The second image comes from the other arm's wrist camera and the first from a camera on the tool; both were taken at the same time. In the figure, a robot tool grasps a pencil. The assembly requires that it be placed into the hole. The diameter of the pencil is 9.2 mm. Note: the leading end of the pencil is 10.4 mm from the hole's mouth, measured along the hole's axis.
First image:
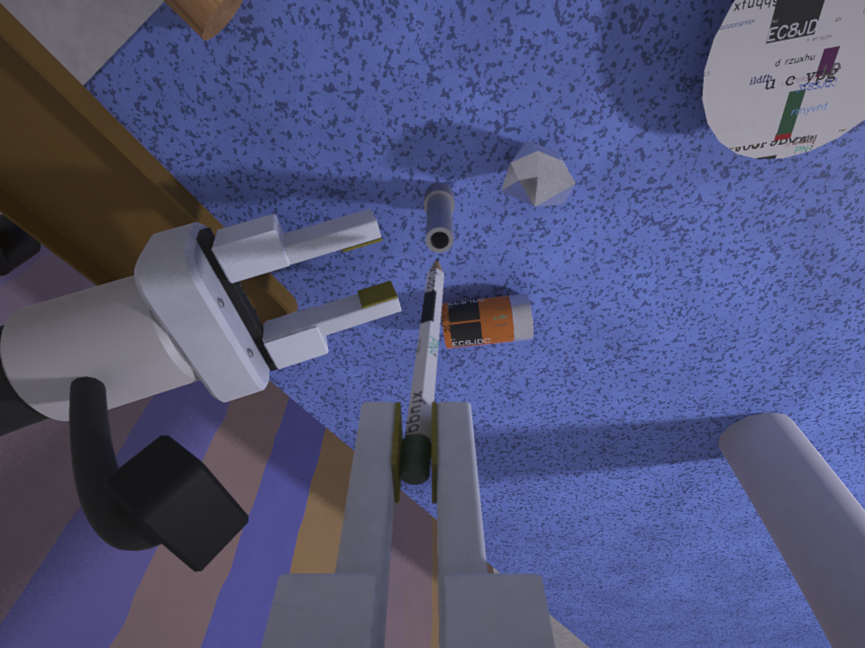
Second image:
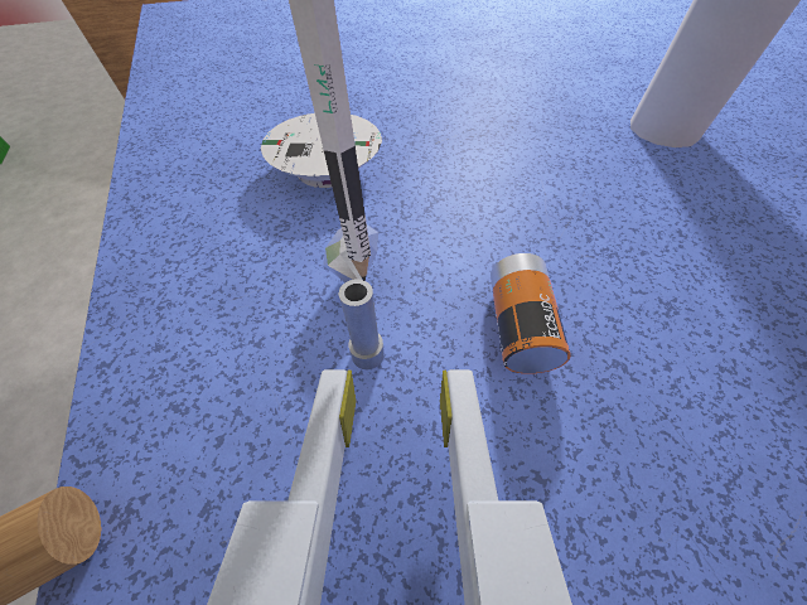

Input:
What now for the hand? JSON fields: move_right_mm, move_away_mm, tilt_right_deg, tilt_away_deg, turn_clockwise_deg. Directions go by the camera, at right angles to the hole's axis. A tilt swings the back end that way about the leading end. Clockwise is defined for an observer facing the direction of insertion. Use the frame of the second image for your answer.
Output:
{"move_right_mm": -4.3, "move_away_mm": 3.0, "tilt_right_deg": 1, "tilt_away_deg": 3, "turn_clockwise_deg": 0}
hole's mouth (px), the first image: [439, 240]
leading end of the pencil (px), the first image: [437, 259]
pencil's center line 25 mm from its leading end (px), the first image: [434, 285]
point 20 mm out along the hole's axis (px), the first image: [439, 259]
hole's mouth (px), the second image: [355, 292]
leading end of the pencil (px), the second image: [364, 280]
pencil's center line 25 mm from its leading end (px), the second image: [355, 235]
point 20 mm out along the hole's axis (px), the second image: [349, 259]
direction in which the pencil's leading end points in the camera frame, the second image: [0.00, 0.52, 0.86]
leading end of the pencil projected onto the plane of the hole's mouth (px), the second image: [366, 296]
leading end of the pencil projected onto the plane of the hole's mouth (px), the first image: [437, 249]

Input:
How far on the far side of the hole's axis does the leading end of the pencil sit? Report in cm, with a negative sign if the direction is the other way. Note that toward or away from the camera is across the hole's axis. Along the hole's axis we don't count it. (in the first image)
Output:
0.51

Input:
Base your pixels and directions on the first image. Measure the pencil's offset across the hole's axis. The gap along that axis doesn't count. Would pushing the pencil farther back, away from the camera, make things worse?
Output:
Yes
